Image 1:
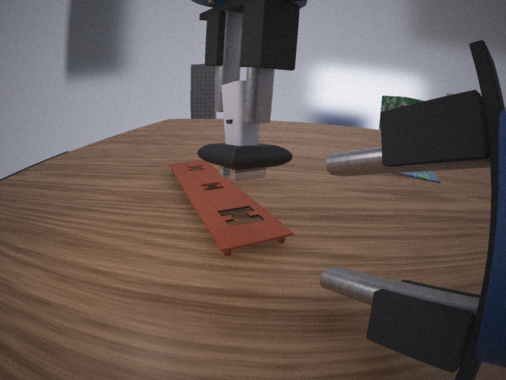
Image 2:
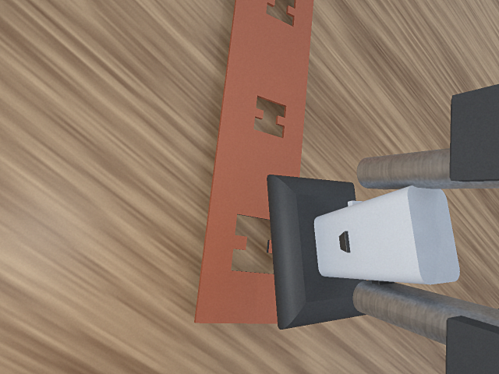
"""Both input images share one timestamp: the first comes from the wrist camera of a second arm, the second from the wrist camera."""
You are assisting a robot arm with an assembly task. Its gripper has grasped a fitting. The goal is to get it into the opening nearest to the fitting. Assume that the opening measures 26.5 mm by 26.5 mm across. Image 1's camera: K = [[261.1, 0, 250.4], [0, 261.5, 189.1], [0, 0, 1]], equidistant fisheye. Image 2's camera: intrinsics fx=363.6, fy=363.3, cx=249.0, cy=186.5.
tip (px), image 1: x=241, y=176
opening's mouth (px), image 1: x=240, y=215
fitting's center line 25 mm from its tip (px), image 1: x=241, y=139
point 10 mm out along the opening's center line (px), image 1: x=240, y=202
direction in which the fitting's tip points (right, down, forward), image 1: [0.00, 0.97, 0.25]
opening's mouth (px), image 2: x=257, y=244
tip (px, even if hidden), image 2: x=295, y=250
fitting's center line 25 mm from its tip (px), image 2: x=338, y=244
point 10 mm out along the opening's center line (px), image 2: x=269, y=245
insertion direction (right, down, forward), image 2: [-0.50, 0.12, 0.86]
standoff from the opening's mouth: 30.2 mm
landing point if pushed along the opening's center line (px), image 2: x=257, y=248
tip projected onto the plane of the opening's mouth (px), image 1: x=241, y=216
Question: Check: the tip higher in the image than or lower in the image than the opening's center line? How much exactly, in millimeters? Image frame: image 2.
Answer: lower, 1.5 mm
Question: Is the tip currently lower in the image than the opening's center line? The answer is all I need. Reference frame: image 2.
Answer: yes
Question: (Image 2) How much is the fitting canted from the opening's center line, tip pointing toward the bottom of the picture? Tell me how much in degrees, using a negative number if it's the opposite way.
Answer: 6
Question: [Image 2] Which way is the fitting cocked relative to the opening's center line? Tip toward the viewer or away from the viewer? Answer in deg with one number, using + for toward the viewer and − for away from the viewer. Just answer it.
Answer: 1
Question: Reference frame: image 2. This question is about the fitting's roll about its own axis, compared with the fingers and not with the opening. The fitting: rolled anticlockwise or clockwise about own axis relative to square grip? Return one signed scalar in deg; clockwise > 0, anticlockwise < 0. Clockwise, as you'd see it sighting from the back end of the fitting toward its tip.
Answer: 0
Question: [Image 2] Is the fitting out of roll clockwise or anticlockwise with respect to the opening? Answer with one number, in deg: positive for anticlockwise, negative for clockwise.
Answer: 7
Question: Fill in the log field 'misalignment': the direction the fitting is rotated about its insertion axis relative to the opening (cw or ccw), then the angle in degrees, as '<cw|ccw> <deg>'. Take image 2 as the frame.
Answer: ccw 7
